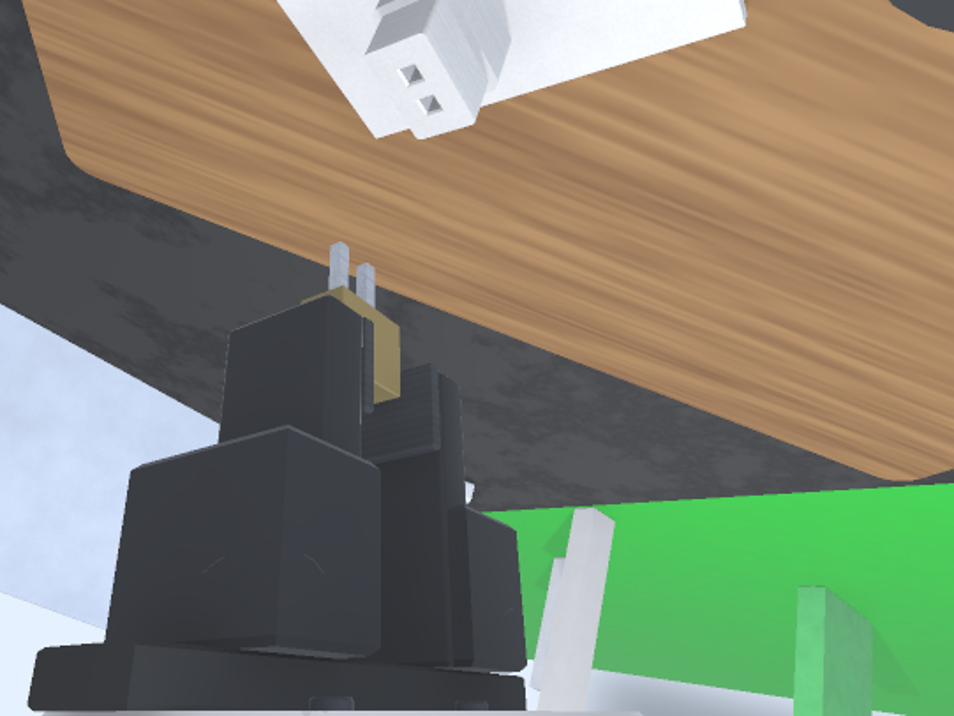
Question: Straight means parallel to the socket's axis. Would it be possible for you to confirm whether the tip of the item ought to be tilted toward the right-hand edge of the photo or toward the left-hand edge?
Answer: It ought to be tilted toward the right-hand edge.
